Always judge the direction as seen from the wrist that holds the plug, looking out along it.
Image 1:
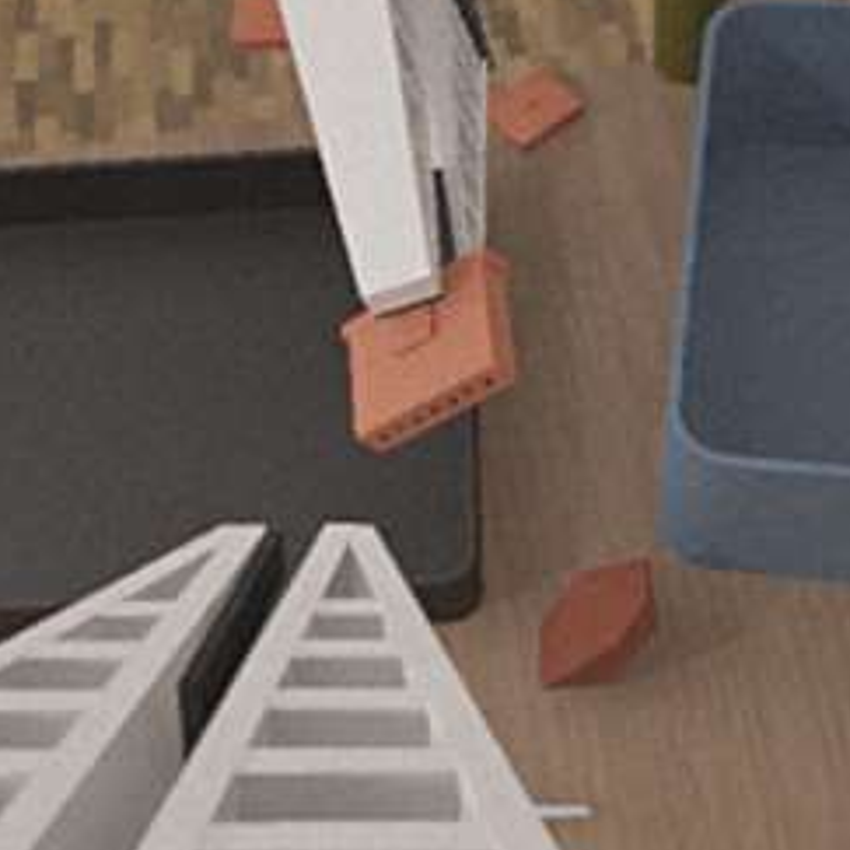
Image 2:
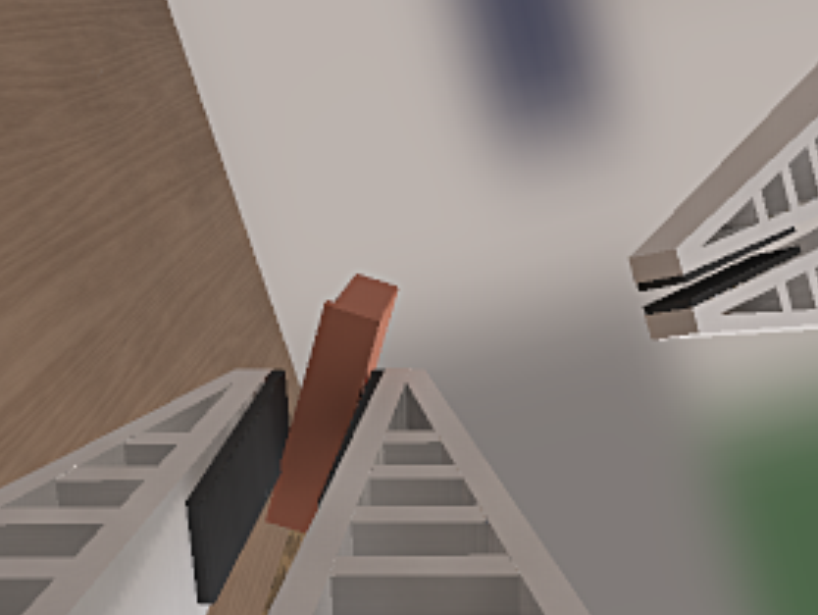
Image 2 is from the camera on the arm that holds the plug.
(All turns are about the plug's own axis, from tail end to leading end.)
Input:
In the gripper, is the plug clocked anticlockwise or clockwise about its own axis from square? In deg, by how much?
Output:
clockwise, 18°
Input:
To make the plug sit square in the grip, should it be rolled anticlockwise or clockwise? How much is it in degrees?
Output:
anticlockwise, 18°
